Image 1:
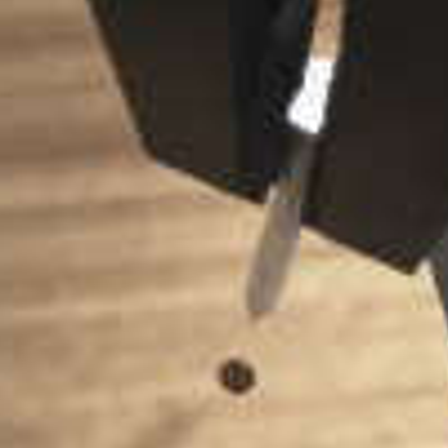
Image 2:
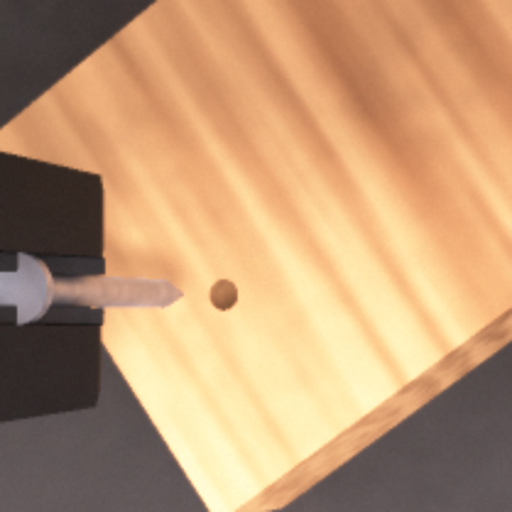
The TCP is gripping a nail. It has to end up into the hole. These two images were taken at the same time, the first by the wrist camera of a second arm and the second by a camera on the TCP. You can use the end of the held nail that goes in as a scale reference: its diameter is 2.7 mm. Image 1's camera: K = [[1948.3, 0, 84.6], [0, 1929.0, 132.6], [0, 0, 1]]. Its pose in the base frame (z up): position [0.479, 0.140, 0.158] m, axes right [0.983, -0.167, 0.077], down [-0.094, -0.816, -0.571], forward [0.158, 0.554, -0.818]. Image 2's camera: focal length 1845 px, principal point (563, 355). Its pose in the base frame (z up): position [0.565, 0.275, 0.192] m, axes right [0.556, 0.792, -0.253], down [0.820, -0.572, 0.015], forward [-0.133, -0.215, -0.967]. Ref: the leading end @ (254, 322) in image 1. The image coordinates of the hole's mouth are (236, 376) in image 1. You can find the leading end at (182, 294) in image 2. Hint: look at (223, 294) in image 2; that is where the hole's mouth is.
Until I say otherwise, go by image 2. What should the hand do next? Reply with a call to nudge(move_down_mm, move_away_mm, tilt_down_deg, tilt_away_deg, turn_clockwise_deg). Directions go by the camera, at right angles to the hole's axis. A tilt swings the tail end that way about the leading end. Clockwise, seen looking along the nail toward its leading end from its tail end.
nudge(-0.1, -0.1, 0, 0, 0)

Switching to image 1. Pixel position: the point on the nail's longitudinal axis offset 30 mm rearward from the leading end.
(322, 100)

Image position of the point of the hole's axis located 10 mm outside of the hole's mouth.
(254, 317)

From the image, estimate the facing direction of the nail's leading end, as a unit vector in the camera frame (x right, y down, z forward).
[-0.08, 0.57, 0.82]

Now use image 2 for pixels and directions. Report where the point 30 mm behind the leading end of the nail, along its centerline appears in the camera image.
(17, 288)

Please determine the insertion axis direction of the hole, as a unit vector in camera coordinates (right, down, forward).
[0.25, -0.01, 0.97]

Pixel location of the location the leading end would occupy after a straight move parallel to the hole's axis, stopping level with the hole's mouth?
(223, 296)

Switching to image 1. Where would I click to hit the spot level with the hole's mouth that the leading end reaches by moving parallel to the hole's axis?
(237, 377)
